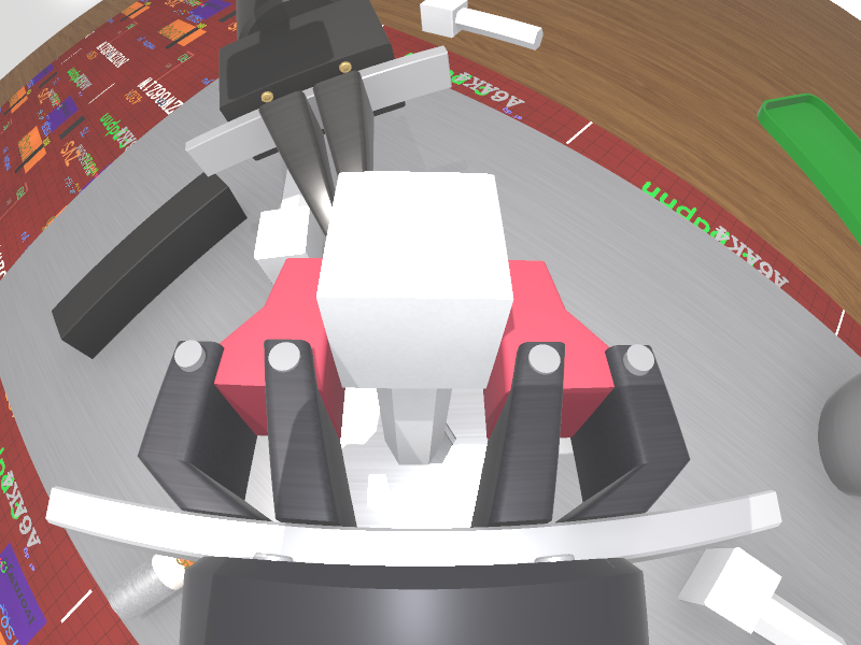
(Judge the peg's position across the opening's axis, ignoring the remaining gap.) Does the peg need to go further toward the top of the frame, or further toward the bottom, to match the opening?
Further toward the top
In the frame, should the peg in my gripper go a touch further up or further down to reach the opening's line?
up
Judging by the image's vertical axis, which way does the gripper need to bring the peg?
Up
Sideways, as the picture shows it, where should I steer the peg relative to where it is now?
Further right
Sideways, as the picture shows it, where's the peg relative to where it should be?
Too far left
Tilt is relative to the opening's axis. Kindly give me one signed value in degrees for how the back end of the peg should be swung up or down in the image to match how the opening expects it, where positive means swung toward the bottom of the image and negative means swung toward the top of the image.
+8°
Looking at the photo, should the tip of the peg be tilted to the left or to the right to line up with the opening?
To the right.
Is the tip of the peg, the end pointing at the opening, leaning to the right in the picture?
No
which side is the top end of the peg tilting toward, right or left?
right
